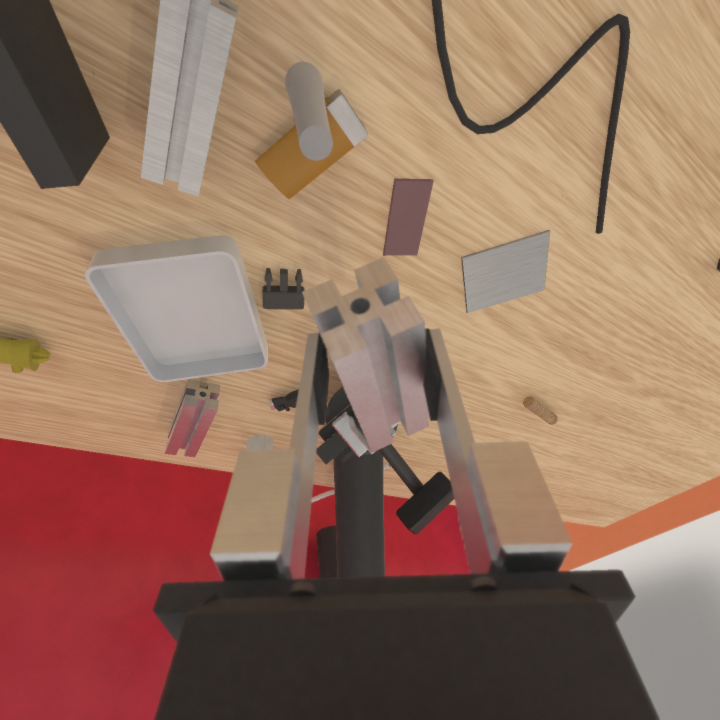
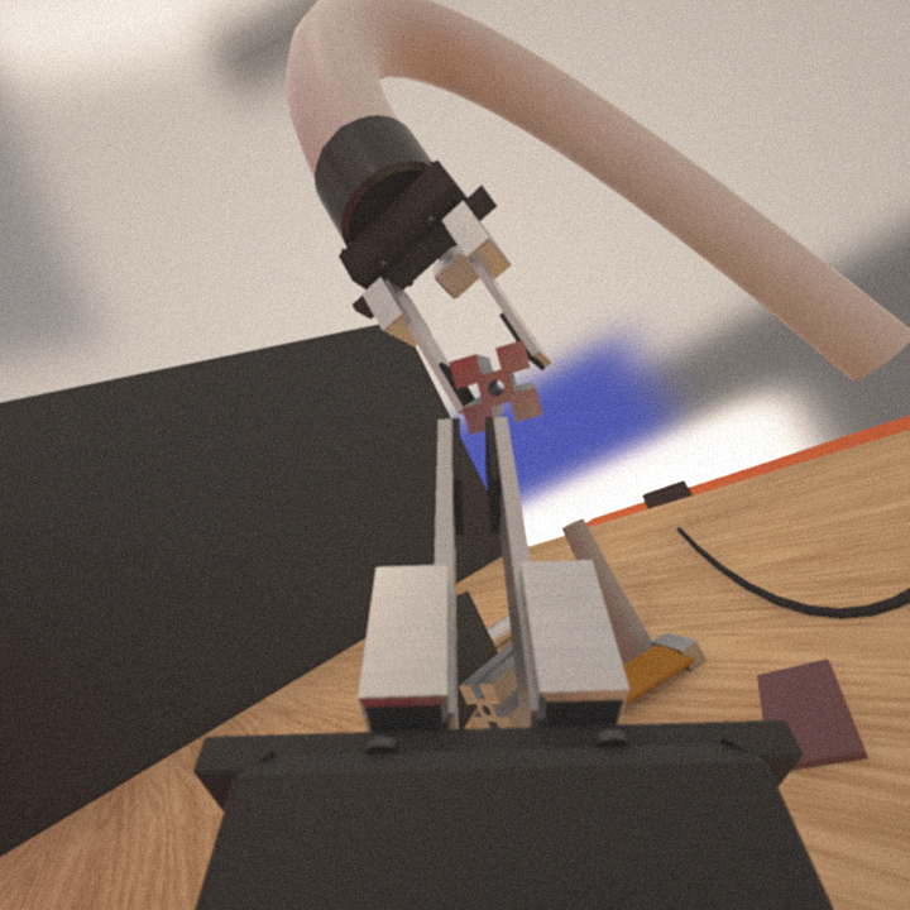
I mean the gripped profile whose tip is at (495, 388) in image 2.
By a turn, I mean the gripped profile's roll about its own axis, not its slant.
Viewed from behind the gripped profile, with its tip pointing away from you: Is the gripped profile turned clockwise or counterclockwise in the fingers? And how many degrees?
Counterclockwise, 21°

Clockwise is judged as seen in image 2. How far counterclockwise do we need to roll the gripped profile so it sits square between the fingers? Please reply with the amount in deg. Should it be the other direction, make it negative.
21
